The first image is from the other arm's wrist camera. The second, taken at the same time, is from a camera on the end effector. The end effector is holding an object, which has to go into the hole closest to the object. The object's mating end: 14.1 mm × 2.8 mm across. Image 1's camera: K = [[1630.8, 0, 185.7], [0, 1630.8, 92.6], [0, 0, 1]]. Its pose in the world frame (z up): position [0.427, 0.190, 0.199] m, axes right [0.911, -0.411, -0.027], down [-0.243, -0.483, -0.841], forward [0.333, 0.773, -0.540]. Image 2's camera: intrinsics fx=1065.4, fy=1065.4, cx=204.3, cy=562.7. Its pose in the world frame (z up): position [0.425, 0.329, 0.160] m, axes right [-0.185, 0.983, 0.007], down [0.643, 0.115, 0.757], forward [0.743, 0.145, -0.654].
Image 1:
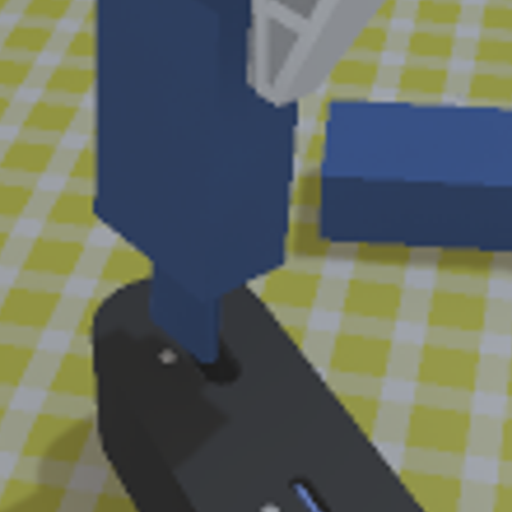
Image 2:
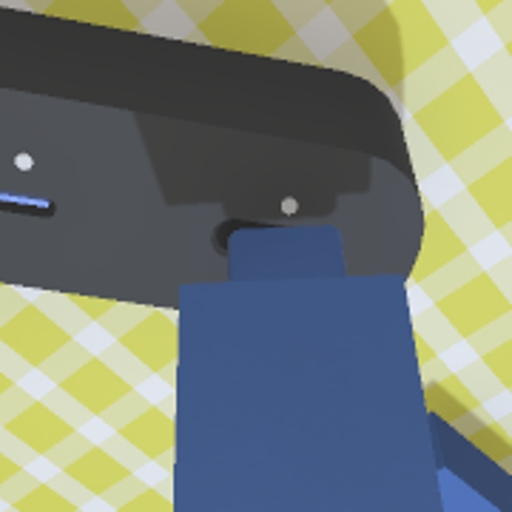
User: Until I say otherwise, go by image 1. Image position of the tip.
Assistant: (183, 337)

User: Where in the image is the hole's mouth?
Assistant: (204, 346)

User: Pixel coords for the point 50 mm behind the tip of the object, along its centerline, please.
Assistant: (197, 31)

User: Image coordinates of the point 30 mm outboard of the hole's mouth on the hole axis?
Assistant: (199, 178)

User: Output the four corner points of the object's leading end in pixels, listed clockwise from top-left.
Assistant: (148, 317), (162, 310), (219, 358), (205, 365)

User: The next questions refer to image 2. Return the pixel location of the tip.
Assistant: (284, 236)

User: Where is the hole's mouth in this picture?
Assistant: (277, 245)

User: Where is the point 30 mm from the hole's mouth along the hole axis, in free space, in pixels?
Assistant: (292, 398)

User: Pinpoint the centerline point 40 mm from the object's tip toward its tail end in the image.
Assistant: (300, 478)

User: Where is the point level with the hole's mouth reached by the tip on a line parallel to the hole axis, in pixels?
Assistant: (283, 222)

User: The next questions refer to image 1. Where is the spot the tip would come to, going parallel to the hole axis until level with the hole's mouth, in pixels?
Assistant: (183, 353)

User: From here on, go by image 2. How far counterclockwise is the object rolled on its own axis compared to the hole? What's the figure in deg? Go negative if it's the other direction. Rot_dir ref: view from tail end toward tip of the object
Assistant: +14

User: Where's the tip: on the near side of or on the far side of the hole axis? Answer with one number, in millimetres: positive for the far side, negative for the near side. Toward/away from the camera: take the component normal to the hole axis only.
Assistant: -3.2

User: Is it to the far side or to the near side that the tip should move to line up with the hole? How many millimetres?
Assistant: far side, 3.2 mm

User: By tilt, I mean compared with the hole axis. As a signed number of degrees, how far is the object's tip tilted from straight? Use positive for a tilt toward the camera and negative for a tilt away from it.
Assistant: +4°

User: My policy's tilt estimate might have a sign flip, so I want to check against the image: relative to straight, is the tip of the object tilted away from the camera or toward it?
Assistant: The tip is tilted toward the camera.

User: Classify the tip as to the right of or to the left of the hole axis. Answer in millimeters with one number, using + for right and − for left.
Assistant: +0.9

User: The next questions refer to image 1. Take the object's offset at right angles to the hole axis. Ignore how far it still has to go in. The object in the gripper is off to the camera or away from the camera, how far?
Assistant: To the camera, 1.5 mm.

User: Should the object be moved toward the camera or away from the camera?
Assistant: away from the camera
